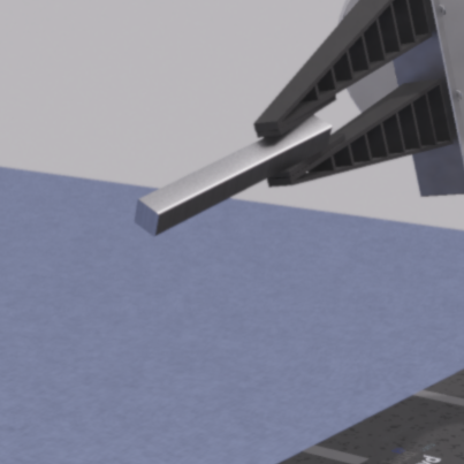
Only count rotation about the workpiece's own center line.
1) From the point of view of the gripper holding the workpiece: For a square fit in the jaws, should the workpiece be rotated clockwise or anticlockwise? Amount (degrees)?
clockwise, 31.4°

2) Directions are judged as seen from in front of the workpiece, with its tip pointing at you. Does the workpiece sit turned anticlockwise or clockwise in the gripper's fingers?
clockwise

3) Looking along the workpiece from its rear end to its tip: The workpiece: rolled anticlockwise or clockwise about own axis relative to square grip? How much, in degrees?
anticlockwise, 31.4°
